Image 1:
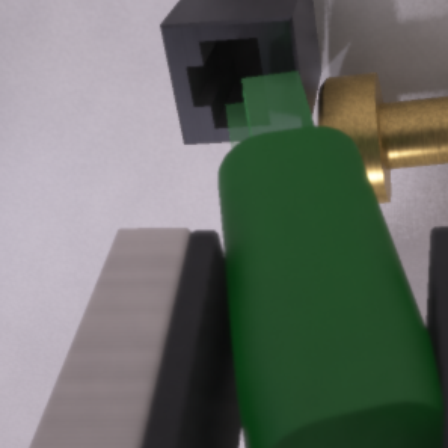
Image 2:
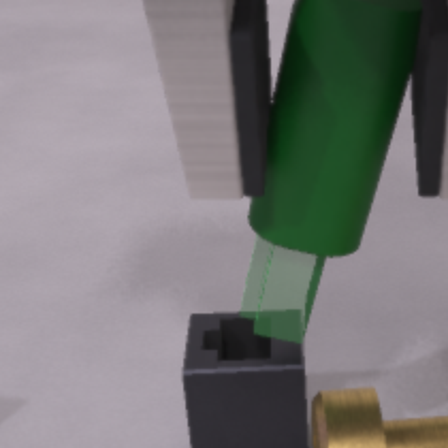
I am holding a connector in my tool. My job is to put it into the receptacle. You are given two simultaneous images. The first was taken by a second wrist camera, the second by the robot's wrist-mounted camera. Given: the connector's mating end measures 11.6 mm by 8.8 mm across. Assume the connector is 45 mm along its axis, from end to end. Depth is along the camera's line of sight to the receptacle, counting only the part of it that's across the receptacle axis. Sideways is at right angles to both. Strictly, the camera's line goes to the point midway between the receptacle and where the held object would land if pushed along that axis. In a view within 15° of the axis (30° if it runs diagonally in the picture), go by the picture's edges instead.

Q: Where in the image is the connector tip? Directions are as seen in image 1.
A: [273, 114]
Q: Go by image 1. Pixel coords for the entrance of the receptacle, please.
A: [235, 84]
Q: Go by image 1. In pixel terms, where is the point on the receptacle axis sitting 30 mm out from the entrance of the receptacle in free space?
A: [167, 237]
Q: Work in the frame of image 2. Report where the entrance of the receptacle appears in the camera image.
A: [244, 338]
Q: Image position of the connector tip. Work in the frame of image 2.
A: [280, 315]
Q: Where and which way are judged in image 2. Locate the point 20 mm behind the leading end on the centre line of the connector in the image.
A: [313, 185]
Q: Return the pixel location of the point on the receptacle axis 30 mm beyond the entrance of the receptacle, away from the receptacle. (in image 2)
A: [227, 126]
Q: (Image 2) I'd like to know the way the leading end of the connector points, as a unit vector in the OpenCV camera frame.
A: [-0.24, 0.75, 0.62]
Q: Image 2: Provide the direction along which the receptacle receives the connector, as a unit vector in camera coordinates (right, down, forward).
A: [0.02, 0.83, 0.55]
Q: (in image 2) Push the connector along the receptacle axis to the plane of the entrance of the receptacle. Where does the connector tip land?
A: [282, 344]
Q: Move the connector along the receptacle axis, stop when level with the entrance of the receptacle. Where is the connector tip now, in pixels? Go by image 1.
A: [278, 97]
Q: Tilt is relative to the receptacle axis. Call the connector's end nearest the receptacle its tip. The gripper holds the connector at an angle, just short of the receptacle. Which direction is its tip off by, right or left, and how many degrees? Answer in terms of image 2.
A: Left, 15 degrees
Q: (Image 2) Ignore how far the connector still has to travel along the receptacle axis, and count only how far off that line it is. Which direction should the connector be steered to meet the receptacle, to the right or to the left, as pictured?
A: It should be steered to the left.
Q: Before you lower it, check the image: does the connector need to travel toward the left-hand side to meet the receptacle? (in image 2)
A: Yes
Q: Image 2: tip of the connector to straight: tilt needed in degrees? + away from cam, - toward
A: -8°
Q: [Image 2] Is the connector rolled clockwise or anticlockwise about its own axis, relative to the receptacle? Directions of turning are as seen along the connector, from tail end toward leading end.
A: clockwise
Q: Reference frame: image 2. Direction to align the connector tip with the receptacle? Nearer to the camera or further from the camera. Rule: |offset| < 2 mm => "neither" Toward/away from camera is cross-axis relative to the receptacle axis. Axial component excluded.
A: further
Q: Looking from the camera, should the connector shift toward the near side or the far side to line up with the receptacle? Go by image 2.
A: Far side
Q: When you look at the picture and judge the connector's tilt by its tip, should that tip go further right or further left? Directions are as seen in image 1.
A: The tip should go further right.
